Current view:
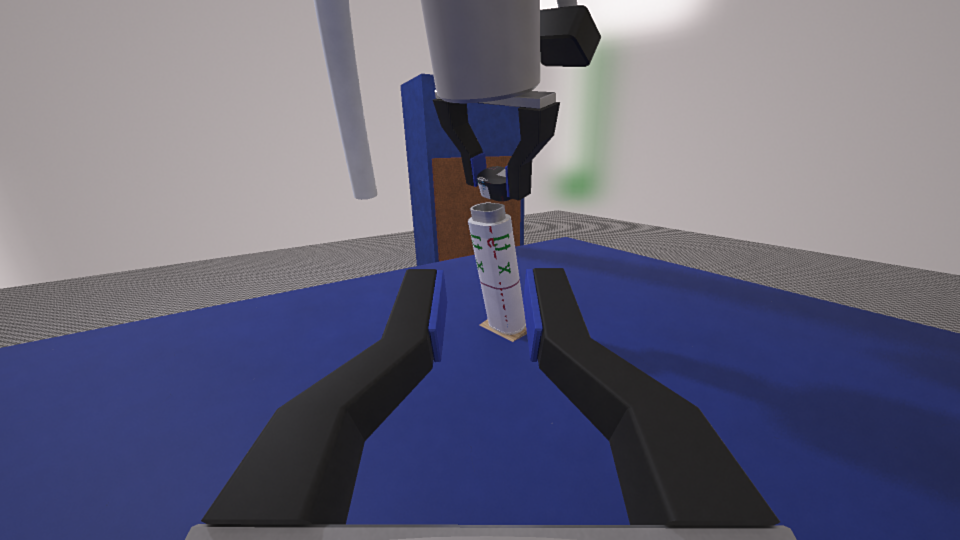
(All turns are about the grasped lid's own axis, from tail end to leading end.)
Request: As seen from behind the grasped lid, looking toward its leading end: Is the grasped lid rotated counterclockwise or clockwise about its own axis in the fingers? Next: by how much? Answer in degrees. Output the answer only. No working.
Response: 0°
